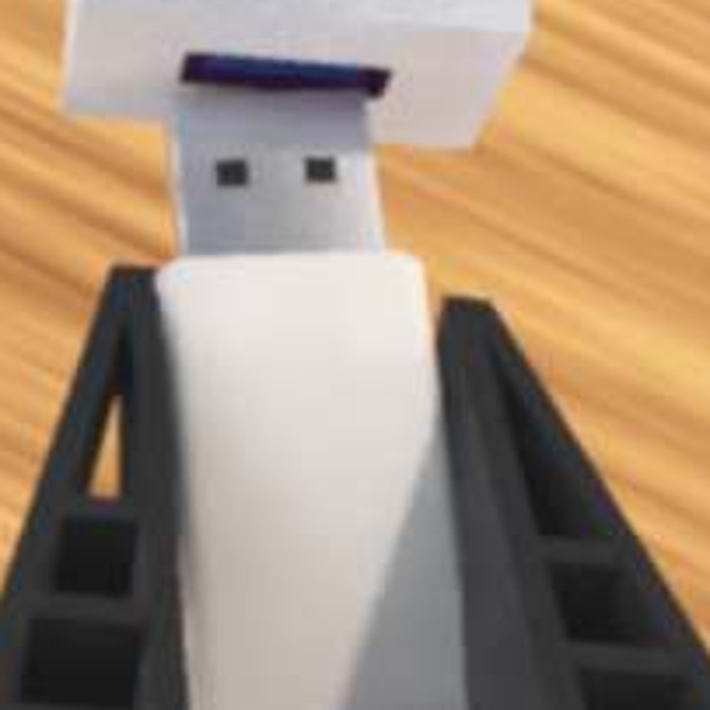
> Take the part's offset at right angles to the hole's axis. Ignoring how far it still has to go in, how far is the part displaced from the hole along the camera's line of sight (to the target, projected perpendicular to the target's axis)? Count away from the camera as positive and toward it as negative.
+2.5 mm

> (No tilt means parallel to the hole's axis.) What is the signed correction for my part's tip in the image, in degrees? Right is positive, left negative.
8°

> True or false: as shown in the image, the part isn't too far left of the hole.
False

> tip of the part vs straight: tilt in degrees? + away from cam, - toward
+7°
